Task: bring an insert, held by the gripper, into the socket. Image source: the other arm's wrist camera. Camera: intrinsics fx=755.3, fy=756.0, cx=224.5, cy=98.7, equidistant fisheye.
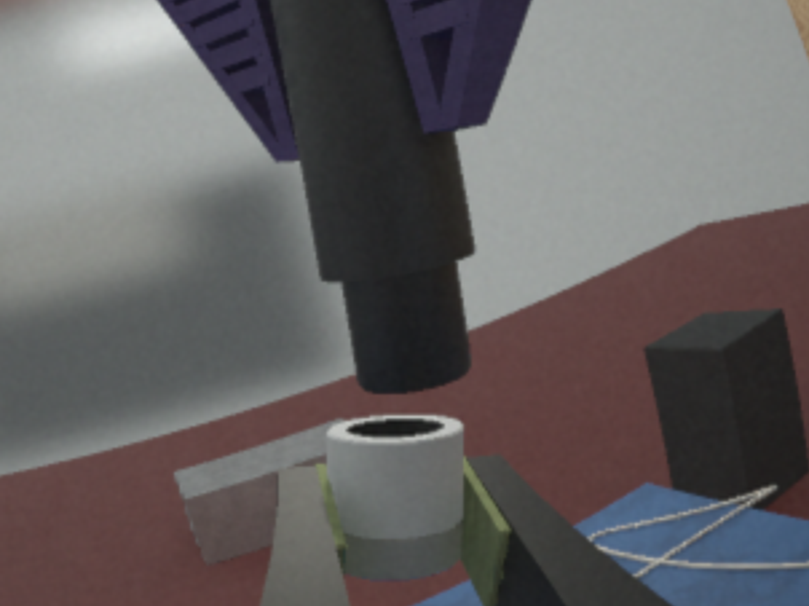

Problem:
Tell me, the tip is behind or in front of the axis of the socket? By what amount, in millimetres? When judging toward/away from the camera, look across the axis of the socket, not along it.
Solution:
Hard to tell from this view: probably between 35.0 mm in front and 25.0 mm in front. A closer look or another angle would help.
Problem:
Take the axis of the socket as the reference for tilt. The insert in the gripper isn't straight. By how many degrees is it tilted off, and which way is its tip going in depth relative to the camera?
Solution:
7°, tip away from the camera
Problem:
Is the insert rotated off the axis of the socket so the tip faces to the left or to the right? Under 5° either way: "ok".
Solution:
Right
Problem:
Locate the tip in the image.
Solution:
(415, 377)
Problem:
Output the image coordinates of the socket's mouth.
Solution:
(395, 427)
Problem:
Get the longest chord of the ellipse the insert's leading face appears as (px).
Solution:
110 px
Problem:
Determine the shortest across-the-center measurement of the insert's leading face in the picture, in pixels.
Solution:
28 px
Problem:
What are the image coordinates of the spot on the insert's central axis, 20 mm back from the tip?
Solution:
(392, 230)
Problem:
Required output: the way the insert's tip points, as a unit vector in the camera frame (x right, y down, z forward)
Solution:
[0.17, 0.98, -0.14]
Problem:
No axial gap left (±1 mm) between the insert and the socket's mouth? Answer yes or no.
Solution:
No
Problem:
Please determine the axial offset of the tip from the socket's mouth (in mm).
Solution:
12.7 mm
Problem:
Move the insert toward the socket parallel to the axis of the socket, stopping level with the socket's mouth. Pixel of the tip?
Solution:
(416, 468)
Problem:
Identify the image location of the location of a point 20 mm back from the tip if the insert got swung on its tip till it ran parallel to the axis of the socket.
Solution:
(409, 227)
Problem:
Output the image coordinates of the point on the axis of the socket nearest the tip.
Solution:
(394, 355)
